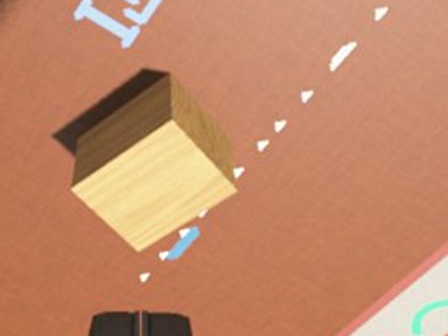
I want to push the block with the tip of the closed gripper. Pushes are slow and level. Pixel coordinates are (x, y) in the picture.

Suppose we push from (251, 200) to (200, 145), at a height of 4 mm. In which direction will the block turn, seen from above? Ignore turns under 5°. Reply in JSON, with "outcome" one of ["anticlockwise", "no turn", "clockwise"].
{"outcome": "anticlockwise"}
